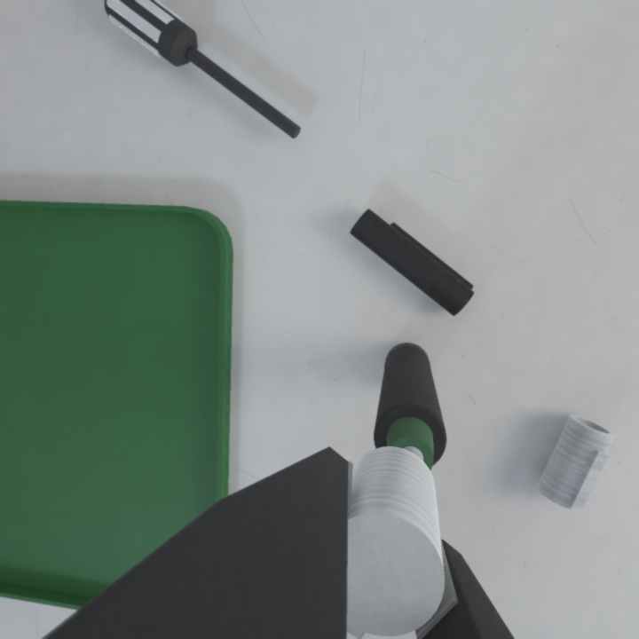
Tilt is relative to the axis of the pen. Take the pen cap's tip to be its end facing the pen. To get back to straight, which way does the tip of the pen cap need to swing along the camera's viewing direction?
Toward the camera
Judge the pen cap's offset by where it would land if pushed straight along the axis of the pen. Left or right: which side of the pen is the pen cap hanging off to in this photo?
left
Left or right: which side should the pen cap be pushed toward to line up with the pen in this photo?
right
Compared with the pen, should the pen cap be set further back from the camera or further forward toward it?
Further back
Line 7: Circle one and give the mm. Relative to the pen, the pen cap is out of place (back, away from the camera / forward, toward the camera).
Forward, toward the camera, 1.3 mm
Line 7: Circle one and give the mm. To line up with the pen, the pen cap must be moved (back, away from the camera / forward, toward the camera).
Back, away from the camera, 1.3 mm
